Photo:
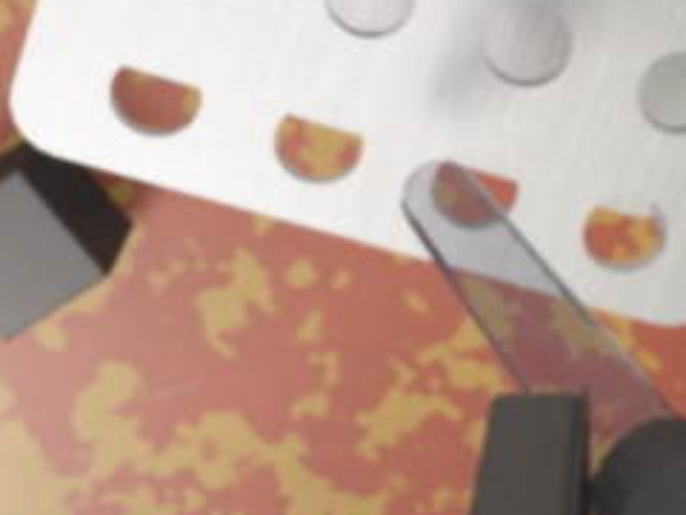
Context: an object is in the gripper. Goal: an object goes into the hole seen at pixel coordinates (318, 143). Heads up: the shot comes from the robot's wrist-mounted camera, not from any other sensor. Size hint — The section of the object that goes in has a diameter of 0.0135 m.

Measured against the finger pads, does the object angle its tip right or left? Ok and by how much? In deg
23° left
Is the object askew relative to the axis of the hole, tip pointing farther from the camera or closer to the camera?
farther
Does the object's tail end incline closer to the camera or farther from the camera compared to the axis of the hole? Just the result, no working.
closer
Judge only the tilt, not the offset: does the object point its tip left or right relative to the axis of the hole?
left
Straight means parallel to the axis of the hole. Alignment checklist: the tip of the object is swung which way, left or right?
left
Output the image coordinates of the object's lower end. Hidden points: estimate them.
[437, 195]
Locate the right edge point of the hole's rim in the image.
[363, 149]
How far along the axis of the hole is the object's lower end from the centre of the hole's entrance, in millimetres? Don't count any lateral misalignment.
26 mm
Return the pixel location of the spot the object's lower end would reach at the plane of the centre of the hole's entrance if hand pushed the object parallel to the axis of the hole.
[441, 138]
